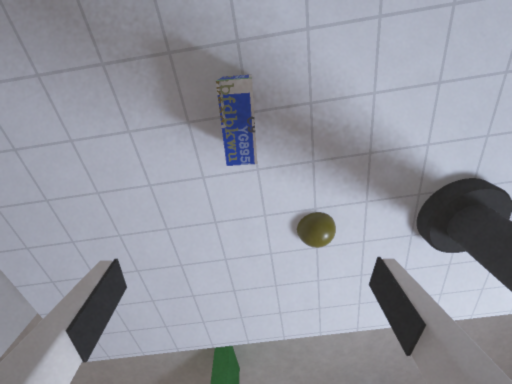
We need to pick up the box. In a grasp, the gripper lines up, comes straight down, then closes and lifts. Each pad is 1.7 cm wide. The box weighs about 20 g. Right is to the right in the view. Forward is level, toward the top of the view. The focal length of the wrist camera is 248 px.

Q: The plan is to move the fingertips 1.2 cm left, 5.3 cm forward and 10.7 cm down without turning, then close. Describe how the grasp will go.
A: It's held firmly, and lifts cleanly.

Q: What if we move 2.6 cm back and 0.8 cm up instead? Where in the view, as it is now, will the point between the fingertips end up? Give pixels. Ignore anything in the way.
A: (250, 325)

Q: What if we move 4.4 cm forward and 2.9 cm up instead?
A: (247, 230)

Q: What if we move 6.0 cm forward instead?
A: (247, 137)

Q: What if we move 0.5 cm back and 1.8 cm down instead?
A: (249, 252)

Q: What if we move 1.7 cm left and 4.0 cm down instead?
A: (220, 220)

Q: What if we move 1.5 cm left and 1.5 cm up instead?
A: (210, 302)

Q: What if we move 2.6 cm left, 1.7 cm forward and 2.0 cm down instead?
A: (194, 214)
